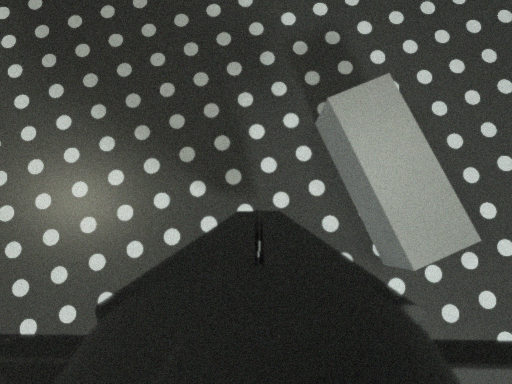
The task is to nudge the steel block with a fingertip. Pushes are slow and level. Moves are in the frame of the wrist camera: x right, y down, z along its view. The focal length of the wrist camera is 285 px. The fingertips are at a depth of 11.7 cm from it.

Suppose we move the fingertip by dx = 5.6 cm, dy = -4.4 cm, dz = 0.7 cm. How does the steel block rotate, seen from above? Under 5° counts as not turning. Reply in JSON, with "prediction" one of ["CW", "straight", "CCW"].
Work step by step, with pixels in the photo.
The push goes from (259, 227) to (387, 123).
In the photo, it goes mostly right.
The center of mass is at (386, 173). Projected to the push's height, it's at (393, 170).
The push's line passes above the center of mass.
Pushing right, above the center of mass, turns it clockwise.
Answer: {"prediction": "CW"}
